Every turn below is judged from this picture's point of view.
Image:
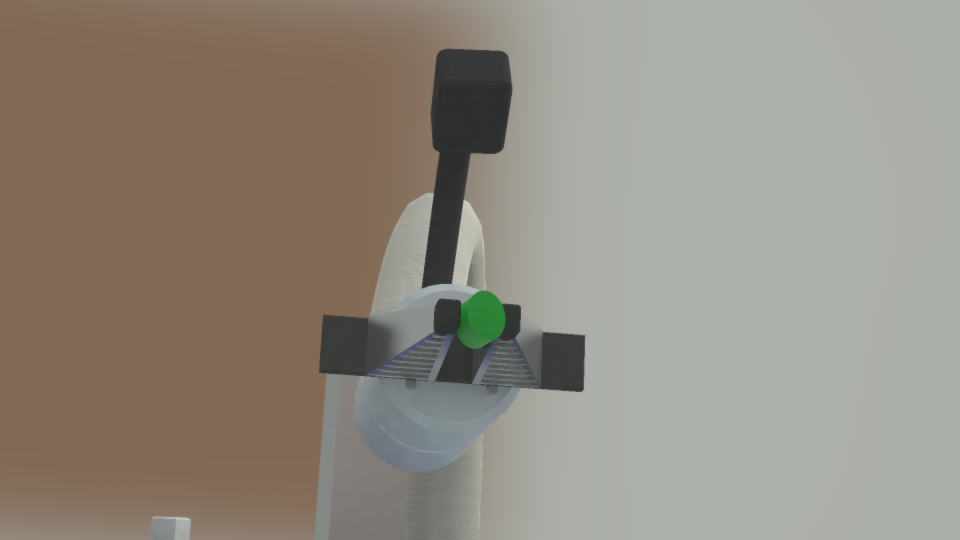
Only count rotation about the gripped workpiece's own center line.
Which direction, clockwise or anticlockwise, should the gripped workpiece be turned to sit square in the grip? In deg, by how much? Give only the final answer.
Clockwise, 17°

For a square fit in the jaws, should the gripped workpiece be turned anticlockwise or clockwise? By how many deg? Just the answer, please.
Clockwise, 17°
